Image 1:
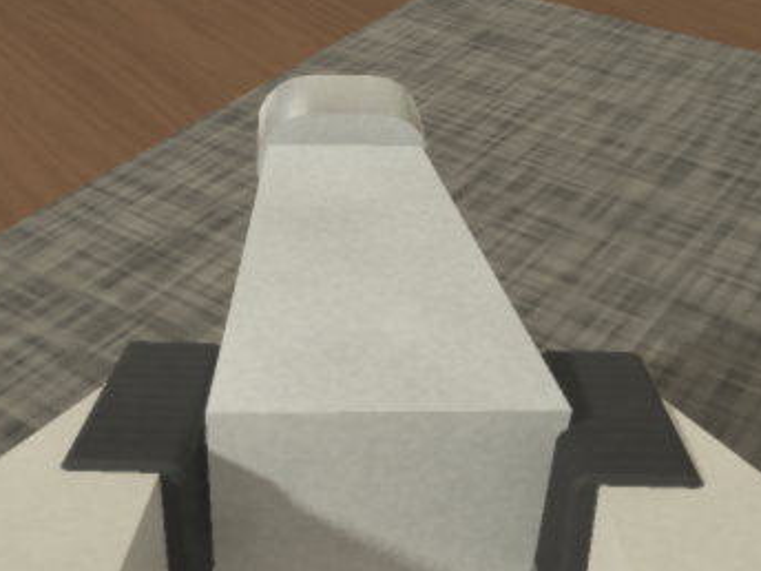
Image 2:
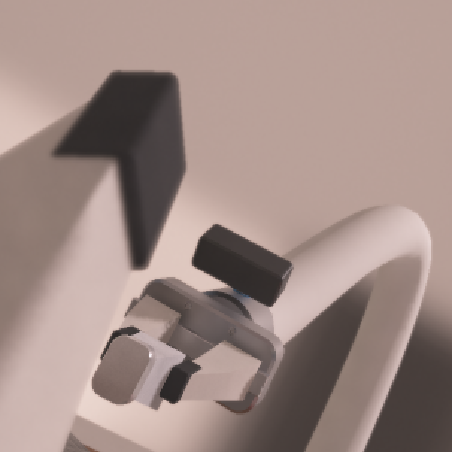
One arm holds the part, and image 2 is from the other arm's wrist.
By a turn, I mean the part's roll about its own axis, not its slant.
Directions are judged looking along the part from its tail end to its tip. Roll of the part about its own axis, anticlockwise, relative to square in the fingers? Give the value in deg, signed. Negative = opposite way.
-3
